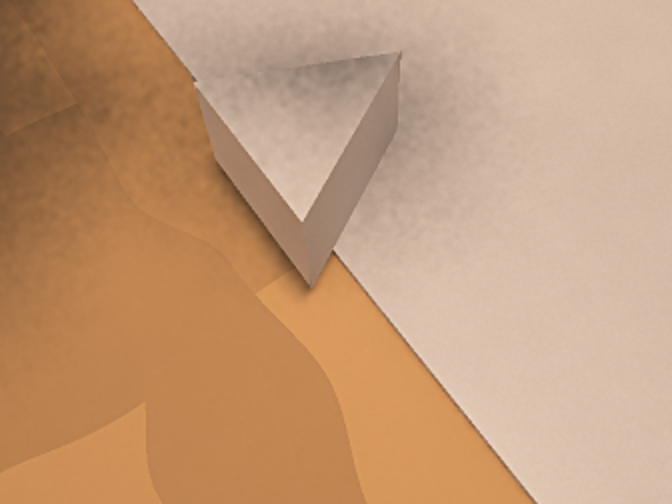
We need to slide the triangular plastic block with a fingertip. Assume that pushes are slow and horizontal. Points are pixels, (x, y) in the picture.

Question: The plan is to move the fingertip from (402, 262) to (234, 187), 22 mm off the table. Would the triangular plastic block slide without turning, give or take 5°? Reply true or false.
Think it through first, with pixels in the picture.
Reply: In the picture, it goes mostly left.
The center of mass is at (304, 153). Projected to the push's height, it's at (302, 138).
The push's line passes below the center of mass.
Pushing left, below the center of mass, turns it clockwise.
Answer: false
